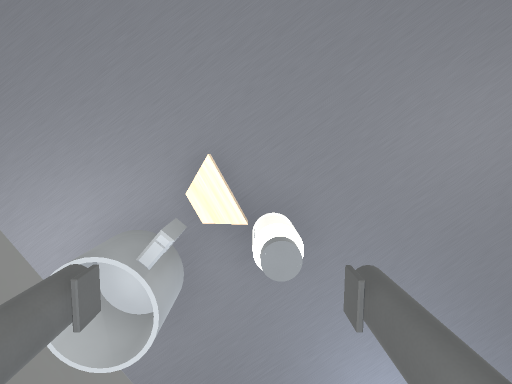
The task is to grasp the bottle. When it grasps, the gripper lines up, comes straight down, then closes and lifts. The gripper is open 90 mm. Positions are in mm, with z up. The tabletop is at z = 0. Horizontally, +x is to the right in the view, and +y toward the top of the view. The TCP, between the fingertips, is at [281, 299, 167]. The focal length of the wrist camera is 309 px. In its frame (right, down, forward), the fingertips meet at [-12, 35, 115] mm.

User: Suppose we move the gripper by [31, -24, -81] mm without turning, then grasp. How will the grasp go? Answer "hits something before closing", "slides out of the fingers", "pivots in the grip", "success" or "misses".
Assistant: misses

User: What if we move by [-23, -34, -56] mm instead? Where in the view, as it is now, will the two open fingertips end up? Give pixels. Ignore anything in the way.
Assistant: [110, 304] and [271, 304]

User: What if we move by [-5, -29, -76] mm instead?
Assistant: [153, 281] and [298, 281]

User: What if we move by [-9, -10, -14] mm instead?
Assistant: [97, 296] and [312, 296]

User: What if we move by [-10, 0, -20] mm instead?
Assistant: [99, 268] and [306, 268]

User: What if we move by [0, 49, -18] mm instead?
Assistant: [115, 154] and [334, 156]

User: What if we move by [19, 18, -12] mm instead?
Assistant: [159, 231] and [382, 232]

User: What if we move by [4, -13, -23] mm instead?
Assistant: [135, 295] and [336, 295]
